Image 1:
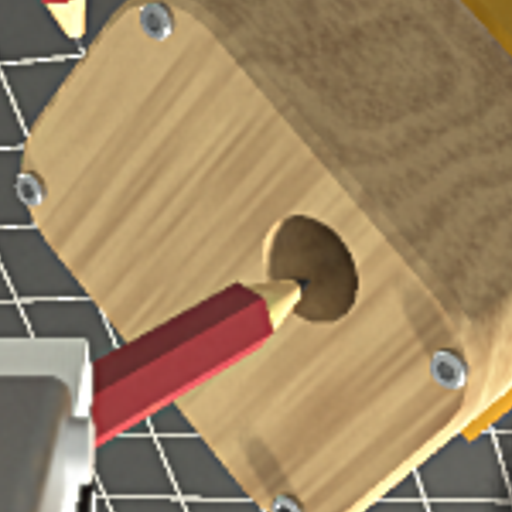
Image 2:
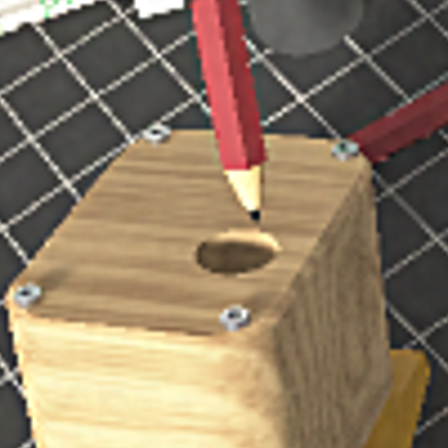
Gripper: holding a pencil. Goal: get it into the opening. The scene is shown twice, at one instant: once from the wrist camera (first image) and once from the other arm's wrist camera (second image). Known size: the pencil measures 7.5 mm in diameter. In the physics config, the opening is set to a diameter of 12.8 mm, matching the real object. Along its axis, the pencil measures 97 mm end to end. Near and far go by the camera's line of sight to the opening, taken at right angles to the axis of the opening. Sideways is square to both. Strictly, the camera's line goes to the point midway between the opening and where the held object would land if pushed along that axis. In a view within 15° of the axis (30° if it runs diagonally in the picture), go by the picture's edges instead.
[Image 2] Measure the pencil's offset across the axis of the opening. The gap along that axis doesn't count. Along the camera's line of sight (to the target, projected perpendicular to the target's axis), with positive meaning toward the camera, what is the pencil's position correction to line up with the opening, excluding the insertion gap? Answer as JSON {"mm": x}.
{"mm": -3.5}

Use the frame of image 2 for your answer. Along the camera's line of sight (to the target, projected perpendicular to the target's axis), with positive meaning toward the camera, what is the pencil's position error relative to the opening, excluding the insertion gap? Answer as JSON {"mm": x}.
{"mm": 3.5}

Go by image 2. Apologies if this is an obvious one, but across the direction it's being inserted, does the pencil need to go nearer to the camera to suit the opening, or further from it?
further

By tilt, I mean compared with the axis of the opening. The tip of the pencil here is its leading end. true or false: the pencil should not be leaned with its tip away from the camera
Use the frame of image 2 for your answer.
false

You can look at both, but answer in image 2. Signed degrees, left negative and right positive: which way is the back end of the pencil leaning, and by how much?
-4°

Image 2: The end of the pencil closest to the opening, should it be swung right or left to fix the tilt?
It should be swung left.

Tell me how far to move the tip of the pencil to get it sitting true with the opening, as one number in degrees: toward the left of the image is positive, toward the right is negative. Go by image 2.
4°

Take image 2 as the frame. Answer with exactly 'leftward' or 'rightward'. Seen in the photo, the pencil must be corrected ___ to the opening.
leftward

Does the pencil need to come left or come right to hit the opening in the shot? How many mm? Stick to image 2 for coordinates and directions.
Left, 3.5 mm

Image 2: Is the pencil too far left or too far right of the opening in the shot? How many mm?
Right, 3.5 mm
